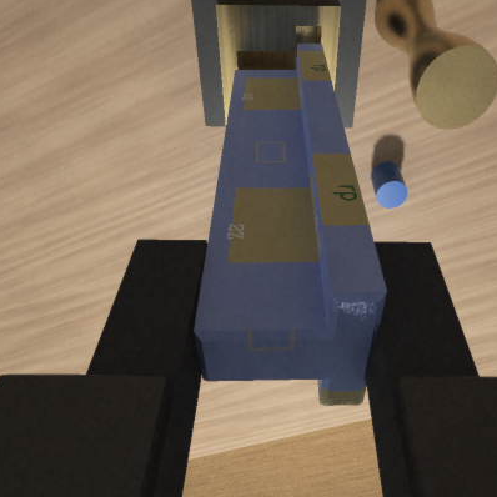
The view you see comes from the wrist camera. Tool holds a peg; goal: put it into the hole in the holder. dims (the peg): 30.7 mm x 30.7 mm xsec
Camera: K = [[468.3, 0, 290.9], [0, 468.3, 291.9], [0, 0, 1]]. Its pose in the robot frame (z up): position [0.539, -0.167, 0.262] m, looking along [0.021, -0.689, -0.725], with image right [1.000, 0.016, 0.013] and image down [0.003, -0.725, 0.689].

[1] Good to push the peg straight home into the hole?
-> No. Shift the peg 2 mm toward the camera. Then guide it straight in.
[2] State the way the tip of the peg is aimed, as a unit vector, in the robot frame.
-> [-0.02, 0.00, -1.00]
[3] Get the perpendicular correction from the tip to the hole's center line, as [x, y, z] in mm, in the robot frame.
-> [0.2, 2.2, 0.0]
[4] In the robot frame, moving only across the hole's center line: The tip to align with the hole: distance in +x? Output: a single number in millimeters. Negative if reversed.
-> 0
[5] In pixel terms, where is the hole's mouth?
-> [278, 71]
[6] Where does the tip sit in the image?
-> [277, 87]
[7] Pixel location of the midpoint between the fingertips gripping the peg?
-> [284, 268]
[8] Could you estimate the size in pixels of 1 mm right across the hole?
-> 2.6
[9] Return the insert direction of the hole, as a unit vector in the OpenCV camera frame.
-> [-0.01, -0.69, 0.72]
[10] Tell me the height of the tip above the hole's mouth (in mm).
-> 11
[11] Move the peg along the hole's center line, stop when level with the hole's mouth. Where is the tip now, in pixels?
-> [278, 77]
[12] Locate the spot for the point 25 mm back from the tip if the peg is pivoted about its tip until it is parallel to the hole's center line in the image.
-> [277, 115]
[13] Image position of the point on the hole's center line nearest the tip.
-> [278, 81]
